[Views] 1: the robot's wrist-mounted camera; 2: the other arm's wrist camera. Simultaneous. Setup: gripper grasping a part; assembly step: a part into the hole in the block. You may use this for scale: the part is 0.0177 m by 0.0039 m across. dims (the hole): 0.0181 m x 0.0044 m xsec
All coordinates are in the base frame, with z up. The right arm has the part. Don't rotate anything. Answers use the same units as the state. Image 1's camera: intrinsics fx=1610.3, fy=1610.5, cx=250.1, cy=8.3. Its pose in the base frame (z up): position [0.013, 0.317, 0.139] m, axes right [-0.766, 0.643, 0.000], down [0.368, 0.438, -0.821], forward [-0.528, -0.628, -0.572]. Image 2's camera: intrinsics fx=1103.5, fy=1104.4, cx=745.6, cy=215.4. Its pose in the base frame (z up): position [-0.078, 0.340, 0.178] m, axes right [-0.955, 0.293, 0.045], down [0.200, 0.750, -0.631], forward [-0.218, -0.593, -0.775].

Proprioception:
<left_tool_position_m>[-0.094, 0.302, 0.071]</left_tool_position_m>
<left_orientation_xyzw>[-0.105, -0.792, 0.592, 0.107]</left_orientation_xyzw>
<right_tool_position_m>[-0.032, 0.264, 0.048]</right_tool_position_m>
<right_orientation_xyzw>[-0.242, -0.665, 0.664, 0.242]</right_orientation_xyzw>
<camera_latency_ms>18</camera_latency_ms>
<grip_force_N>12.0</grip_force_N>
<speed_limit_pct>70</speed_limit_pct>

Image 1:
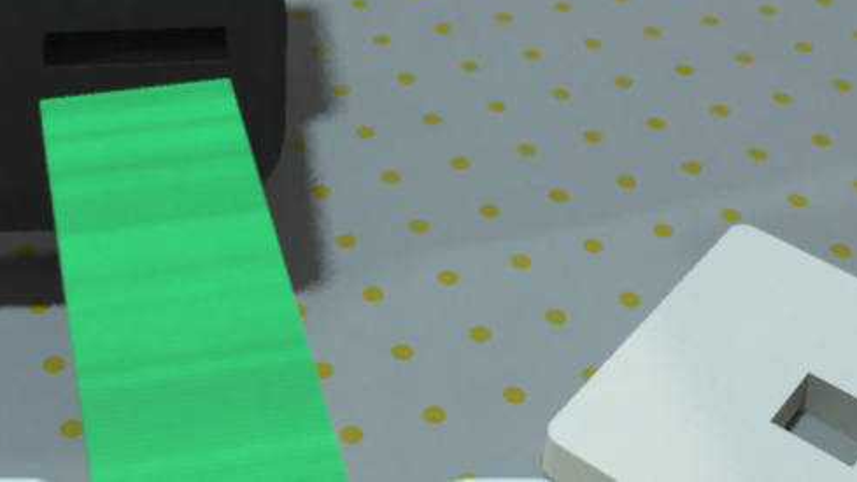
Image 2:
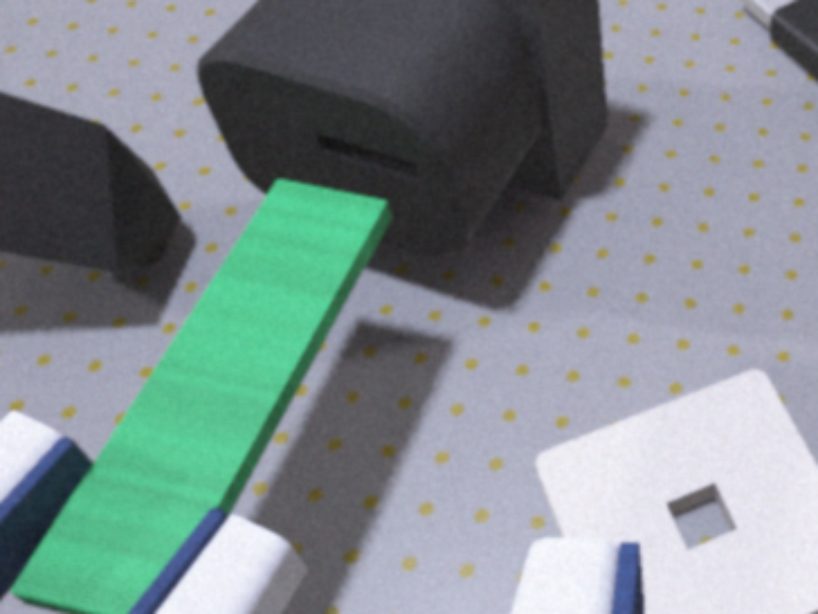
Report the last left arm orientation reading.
[-0.105, -0.792, 0.592, 0.107]
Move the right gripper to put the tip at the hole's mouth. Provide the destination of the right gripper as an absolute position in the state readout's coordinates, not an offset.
[-0.037, 0.257, 0.048]
